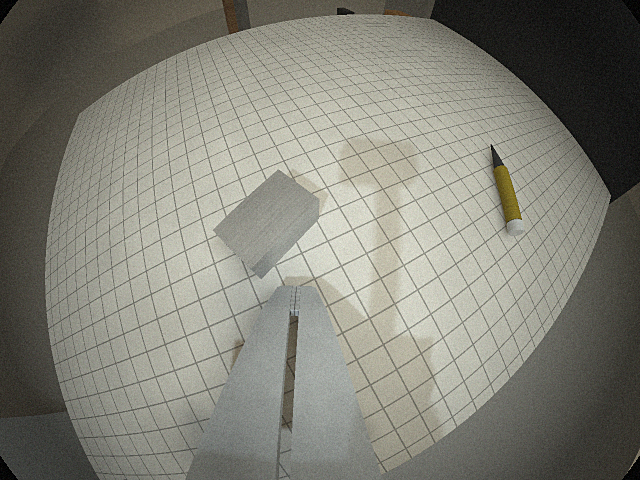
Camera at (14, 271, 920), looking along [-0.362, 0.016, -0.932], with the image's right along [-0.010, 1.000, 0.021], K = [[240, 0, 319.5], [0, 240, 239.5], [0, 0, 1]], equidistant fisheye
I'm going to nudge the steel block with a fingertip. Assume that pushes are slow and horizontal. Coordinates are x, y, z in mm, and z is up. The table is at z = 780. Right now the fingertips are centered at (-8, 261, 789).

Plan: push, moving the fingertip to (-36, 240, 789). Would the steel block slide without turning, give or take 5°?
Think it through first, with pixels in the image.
The push goes from (296, 288) to (263, 240).
In the image, it goes mostly up.
The center of mass is at (268, 223).
The push's line passes left of the center of mass.
Pushing up, left of the center of mass, turns it clockwise.
Answer: No

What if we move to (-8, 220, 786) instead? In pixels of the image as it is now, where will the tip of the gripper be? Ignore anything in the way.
(228, 286)

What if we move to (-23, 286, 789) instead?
(341, 262)

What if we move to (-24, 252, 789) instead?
(282, 260)

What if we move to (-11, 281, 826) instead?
(339, 267)
